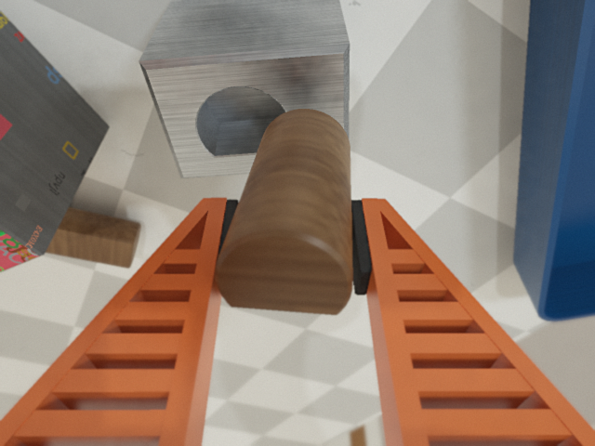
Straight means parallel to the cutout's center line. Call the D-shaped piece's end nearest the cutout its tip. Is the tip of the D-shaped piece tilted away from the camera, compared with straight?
Yes

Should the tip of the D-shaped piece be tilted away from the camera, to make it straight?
No

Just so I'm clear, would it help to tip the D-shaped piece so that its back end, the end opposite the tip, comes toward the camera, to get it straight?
No

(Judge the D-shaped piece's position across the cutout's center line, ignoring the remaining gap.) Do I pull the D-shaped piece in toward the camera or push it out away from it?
Push it out away from the camera, 3 mm.

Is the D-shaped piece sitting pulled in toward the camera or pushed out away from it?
Pulled in toward the camera, 3 mm.

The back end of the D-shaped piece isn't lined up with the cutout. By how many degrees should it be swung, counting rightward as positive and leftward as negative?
+7°

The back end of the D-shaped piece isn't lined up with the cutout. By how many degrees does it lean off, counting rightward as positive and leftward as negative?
-7°

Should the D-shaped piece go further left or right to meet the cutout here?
left

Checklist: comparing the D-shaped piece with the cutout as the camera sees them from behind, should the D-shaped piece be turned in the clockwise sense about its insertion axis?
No

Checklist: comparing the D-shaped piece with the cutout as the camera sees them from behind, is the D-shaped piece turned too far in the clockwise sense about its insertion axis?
Yes
